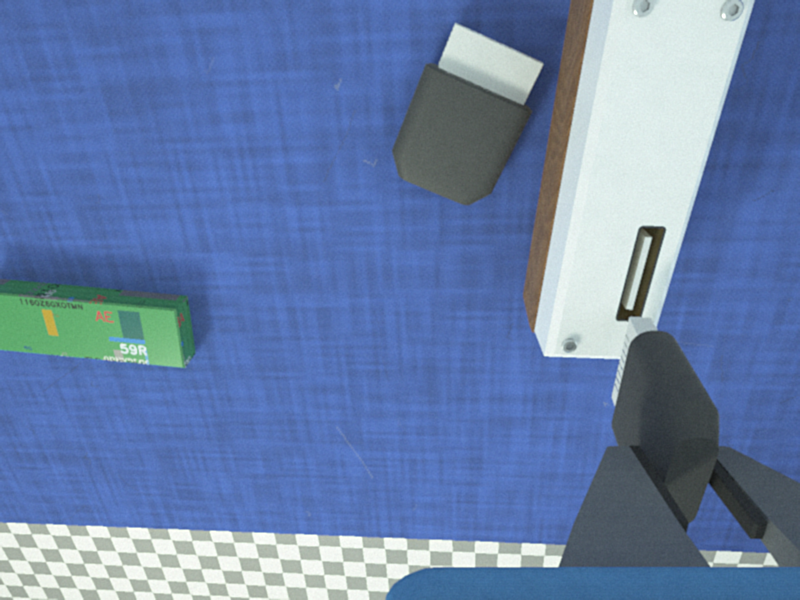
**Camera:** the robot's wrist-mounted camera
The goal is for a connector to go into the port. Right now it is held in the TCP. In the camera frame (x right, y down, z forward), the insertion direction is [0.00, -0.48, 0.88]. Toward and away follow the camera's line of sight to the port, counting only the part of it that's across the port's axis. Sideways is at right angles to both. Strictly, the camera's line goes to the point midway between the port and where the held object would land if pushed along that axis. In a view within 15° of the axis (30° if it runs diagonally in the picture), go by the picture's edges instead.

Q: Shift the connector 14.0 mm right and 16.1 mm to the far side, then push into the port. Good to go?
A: No. That move goes the wrong way. Tilt the connector's tail end 4 deg right and 4 deg to the far side, pivoting on its tip. Twist it 2 deg clockwise, as seen from its tail end. Move the connector 14.0 mm right and 16.1 mm to the near side. Then slide it straight in.
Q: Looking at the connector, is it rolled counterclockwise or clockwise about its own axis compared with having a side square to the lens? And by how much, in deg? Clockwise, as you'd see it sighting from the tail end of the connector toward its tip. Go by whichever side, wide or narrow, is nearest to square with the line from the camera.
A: clockwise, 29 deg
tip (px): (630, 359)
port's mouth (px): (639, 275)
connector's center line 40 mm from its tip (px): (678, 468)
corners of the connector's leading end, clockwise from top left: (629, 316), (651, 317), (631, 398), (611, 397)
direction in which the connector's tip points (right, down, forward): [0.11, -0.47, 0.88]
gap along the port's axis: 7.2 mm
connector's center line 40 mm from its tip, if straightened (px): (698, 470)
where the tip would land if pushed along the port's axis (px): (621, 344)
